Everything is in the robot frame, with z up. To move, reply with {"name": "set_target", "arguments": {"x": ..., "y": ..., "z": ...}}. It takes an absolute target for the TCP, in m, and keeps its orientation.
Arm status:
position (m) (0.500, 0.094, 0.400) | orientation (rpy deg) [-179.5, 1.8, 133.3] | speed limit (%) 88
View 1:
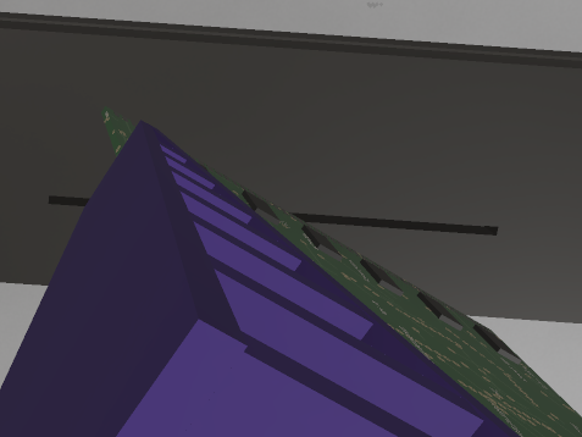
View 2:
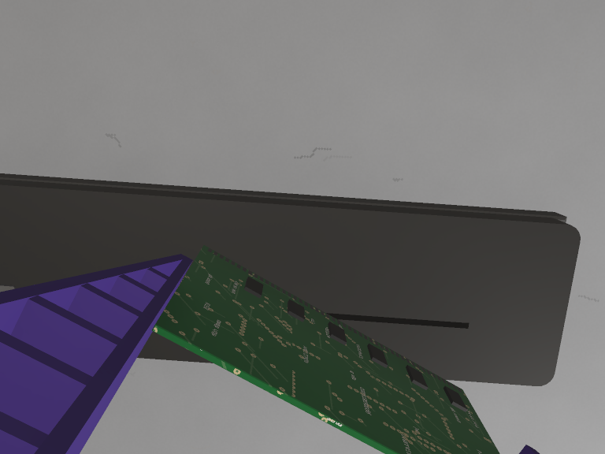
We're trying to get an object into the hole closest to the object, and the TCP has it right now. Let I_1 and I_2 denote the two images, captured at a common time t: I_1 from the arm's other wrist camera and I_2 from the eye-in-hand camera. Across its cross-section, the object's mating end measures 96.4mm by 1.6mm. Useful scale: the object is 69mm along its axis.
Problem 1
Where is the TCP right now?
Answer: (0.500, 0.094, 0.400)
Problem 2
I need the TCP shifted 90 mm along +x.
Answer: {"name": "set_target", "arguments": {"x": 0.590, "y": 0.094, "z": 0.400}}
